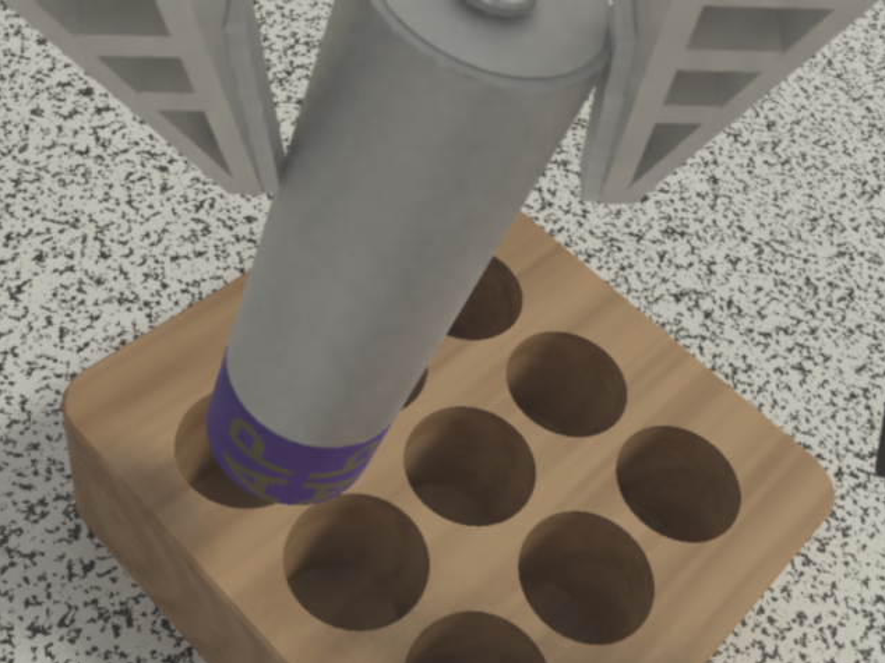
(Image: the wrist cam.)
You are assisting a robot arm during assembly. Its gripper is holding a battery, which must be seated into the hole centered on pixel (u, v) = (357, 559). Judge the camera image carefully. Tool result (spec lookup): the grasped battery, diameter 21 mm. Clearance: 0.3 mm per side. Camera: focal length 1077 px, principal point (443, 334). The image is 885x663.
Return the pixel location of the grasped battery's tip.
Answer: (290, 429)
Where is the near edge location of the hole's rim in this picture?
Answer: (341, 629)
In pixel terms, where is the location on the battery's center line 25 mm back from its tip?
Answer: (340, 318)
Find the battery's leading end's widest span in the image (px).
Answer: 169
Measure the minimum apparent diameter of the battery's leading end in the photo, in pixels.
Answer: 145
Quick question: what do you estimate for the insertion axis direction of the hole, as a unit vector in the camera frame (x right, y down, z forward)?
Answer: [-0.20, 0.58, 0.79]
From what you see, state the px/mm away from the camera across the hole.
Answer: 6.4
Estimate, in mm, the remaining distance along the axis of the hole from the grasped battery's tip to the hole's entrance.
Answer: 28.4 mm
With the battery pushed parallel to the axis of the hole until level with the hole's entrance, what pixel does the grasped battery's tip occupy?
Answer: (273, 528)
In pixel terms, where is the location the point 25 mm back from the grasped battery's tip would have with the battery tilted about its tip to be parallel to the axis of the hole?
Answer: (311, 308)
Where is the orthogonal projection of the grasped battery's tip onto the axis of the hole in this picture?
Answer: (389, 464)
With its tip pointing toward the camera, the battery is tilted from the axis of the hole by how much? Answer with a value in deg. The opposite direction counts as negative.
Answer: -0.5
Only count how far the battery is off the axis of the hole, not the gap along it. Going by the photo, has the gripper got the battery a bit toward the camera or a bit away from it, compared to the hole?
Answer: A bit away from the camera, 1.6 mm.
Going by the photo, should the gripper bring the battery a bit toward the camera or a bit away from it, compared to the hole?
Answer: A bit toward the camera, 1.6 mm.
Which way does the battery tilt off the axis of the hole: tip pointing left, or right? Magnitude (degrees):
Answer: 7.3° left
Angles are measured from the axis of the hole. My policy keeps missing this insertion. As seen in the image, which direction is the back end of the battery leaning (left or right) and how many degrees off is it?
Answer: Right, 7.3 degrees
